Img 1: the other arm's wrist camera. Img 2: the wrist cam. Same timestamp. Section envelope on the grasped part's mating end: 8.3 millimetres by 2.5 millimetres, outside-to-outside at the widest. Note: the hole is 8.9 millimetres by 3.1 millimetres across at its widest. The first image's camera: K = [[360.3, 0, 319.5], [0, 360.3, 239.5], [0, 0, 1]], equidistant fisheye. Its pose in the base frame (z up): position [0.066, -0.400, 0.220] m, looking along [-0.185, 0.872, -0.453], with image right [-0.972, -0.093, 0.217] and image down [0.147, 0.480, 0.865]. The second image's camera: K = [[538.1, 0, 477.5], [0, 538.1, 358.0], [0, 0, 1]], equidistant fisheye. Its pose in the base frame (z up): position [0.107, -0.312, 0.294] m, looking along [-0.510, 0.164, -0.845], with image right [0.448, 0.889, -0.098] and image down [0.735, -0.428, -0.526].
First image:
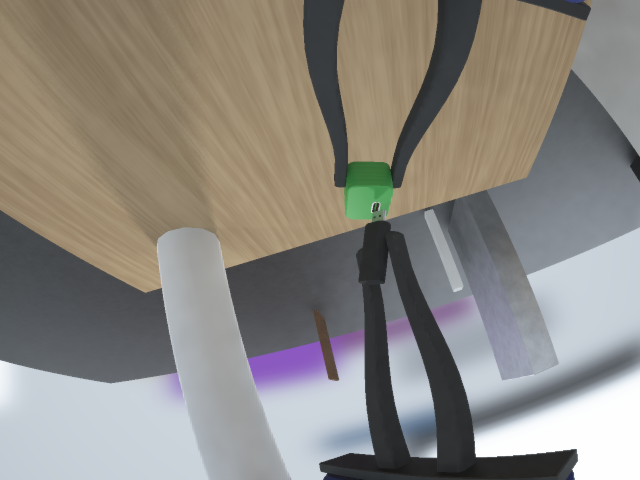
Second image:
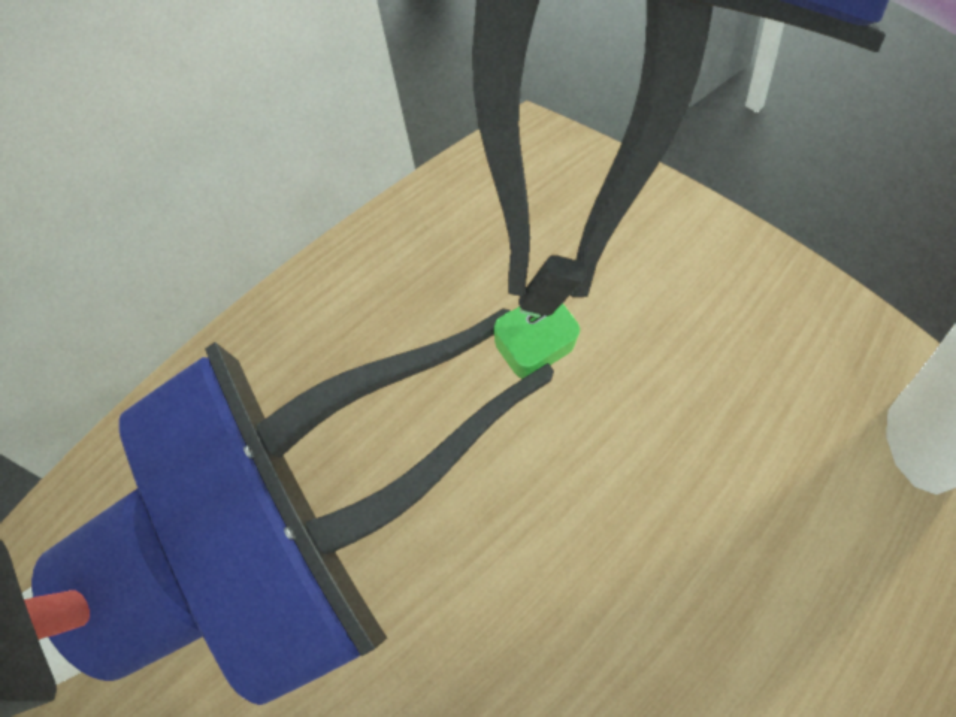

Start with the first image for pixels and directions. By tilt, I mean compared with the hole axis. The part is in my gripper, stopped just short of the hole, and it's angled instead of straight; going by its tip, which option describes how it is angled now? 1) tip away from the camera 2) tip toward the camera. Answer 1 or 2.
2

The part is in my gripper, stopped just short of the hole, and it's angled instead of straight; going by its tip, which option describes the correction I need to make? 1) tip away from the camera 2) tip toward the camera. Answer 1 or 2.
1

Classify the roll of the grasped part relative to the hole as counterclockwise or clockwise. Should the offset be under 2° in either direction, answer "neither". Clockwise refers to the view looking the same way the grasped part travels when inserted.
Clockwise

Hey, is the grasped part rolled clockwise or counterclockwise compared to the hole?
Clockwise

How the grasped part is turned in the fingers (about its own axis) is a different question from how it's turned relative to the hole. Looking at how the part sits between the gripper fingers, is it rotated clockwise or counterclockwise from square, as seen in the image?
Clockwise

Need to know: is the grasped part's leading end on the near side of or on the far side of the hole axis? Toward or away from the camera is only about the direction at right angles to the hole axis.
Near side

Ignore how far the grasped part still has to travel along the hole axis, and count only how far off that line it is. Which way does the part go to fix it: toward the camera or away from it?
Away from the camera, 3.1 mm.
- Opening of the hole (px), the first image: (375, 207)
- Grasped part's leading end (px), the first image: (379, 211)
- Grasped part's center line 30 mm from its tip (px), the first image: (372, 270)
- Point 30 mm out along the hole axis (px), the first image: (380, 260)
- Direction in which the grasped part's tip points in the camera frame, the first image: [0.16, -0.93, 0.32]
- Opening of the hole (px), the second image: (538, 315)
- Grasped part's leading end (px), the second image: (530, 312)
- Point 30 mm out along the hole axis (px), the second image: (545, 277)
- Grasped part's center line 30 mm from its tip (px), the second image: (559, 276)
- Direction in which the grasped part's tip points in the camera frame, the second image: [-0.23, 0.31, 0.92]
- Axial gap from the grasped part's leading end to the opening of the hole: 4.6 mm
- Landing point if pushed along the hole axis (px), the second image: (529, 317)
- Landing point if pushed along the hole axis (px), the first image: (378, 203)
